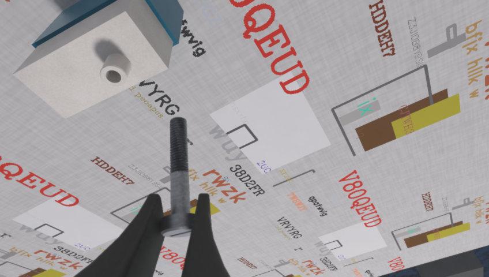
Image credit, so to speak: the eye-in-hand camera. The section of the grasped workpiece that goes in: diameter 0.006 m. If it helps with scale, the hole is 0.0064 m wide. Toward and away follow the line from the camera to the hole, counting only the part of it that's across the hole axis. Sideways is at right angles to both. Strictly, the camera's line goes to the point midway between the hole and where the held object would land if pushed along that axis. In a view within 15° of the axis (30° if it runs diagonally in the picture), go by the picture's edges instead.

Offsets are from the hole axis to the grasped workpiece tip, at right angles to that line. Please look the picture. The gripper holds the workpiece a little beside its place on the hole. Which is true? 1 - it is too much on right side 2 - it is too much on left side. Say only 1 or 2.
1
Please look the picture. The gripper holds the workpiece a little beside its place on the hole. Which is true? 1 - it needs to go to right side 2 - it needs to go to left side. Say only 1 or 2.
2
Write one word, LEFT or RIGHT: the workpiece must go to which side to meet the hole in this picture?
LEFT
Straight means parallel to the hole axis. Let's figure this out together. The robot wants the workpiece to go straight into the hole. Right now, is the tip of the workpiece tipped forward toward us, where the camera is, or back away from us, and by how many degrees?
Forward toward us, 15 degrees.
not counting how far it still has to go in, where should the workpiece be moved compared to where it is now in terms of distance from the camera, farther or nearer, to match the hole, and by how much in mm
farther, 15.3 mm
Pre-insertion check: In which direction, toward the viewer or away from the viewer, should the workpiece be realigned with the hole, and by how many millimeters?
Away from the viewer, 15.3 mm
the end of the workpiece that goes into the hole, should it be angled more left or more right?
right
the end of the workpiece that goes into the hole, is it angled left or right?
left
